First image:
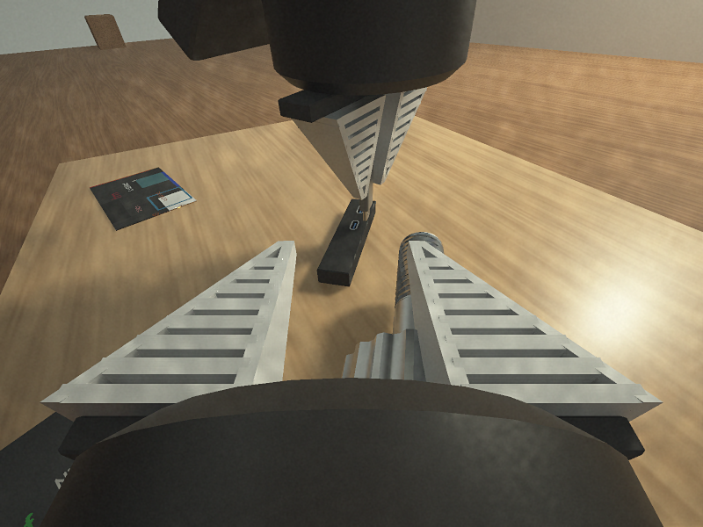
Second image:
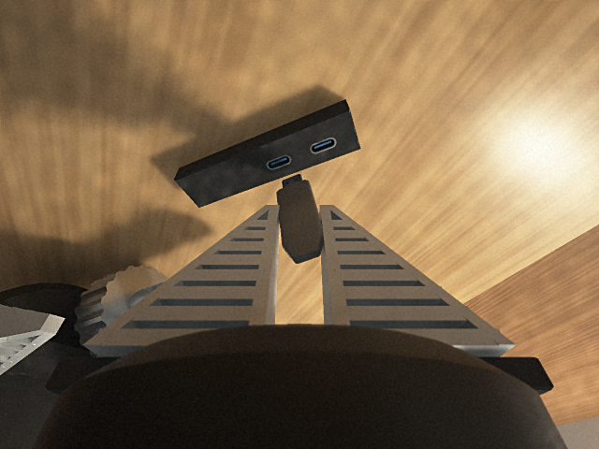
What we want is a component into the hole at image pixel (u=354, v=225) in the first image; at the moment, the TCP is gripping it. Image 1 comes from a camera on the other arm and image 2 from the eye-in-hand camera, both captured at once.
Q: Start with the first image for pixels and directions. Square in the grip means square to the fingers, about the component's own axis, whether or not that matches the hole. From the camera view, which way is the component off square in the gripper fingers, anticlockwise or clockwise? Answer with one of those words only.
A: anticlockwise

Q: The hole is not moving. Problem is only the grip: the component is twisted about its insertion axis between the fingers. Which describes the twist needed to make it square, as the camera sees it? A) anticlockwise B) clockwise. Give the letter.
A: B

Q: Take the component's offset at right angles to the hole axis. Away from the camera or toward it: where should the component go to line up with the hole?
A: Toward it

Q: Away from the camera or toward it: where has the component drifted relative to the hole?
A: Away from it

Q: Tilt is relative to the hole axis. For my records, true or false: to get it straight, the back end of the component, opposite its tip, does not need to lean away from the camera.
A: True

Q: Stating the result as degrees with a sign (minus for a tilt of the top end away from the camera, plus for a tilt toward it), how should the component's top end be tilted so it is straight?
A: +5°

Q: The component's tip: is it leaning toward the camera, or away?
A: toward

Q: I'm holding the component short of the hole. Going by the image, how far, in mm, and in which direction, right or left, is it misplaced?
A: 6.9 mm, right

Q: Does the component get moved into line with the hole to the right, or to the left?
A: left

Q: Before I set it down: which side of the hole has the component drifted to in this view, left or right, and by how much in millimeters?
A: Right, 6.9 millimeters
